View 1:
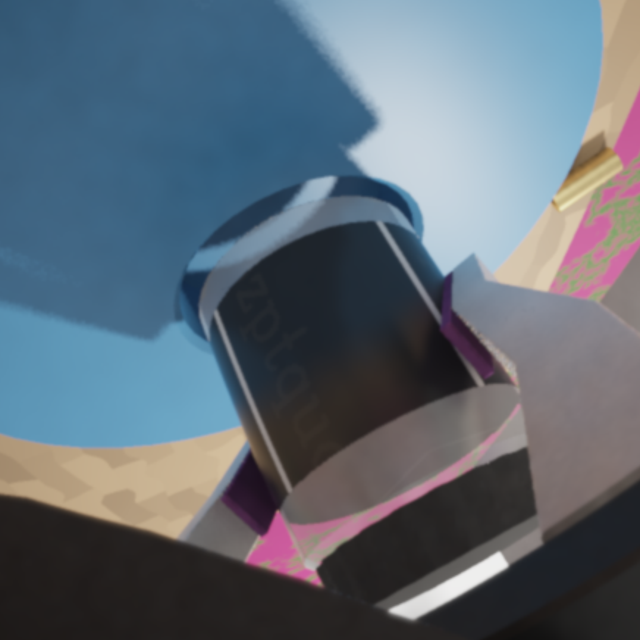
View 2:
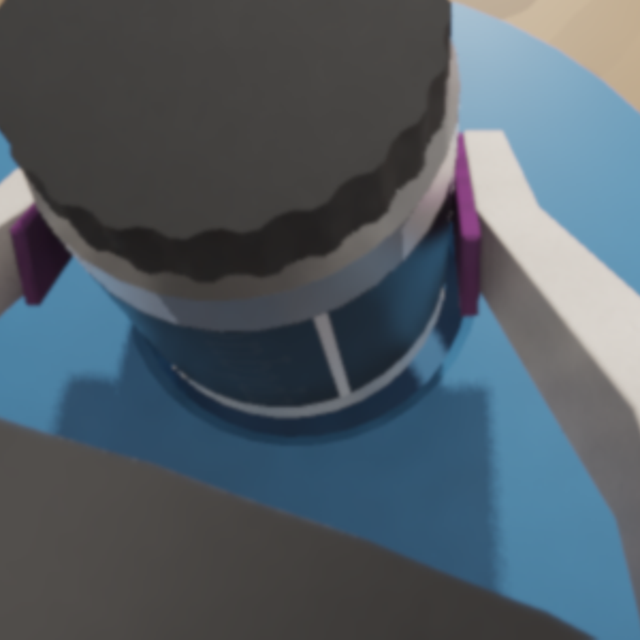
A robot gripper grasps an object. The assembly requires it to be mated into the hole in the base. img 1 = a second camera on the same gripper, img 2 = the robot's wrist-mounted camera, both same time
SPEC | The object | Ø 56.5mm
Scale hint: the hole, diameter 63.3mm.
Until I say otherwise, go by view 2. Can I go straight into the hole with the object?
Yes. It's lined up and straight, so slide it straight in.
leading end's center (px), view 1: x=306, y=276
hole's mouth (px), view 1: x=304, y=279
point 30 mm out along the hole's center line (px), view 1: x=356, y=379
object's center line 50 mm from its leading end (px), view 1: x=399, y=453
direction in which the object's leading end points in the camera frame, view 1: [-0.49, -0.74, 0.46]
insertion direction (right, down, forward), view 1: [-0.49, -0.74, 0.46]
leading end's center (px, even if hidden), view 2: x=291, y=270
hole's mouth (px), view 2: x=298, y=267
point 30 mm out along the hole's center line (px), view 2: x=275, y=197
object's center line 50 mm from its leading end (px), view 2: x=247, y=136
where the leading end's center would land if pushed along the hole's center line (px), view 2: x=292, y=270
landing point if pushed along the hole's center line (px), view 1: x=306, y=275
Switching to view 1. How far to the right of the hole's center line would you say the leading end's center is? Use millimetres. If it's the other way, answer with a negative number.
1
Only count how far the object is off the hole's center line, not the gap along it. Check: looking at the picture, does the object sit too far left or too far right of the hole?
Too far right
